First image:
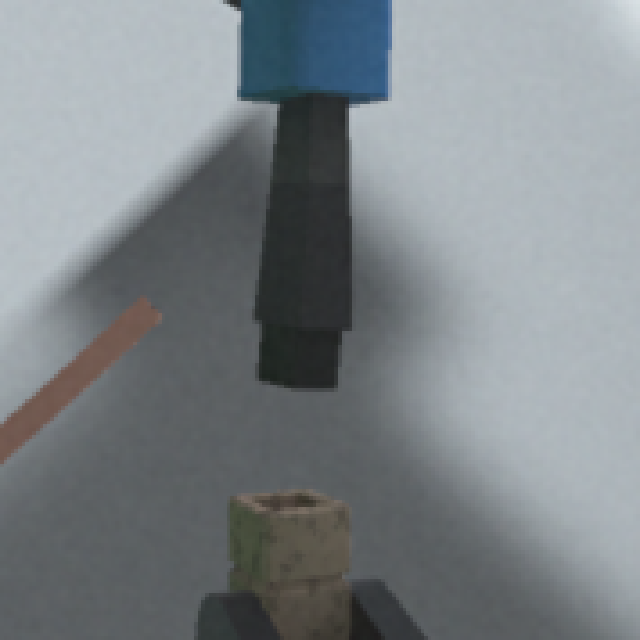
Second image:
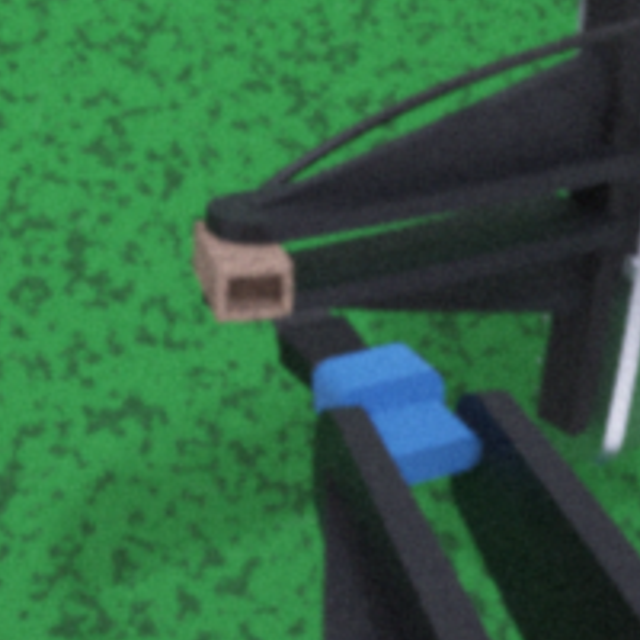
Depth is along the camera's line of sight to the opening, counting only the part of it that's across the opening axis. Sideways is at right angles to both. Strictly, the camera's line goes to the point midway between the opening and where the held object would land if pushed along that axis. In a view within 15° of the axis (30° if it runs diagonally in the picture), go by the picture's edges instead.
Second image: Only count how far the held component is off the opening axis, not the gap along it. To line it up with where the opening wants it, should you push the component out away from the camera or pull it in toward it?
Pull in

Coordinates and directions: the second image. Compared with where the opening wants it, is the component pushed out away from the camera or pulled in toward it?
Pushed out

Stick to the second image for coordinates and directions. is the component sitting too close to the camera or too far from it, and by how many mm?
too far from the camera, 3 mm

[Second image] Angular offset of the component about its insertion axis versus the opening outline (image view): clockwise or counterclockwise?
counterclockwise

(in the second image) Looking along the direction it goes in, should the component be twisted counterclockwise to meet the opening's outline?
No.

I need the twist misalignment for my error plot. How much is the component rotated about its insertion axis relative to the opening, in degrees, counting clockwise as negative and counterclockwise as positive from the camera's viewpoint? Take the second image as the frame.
7°

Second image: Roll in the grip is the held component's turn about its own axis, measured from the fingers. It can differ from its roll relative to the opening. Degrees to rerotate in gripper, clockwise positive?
+7°

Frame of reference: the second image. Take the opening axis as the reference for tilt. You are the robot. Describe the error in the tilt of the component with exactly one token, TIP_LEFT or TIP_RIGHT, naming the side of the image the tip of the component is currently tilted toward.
TIP_LEFT

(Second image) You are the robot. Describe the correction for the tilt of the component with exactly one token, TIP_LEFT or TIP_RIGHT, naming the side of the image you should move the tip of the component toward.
TIP_RIGHT

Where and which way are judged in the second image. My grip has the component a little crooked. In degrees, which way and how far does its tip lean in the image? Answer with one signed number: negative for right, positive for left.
6°

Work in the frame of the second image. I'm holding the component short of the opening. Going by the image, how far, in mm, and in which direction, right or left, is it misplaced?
4 mm, right

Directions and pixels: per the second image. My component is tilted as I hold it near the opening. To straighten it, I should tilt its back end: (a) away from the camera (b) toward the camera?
a
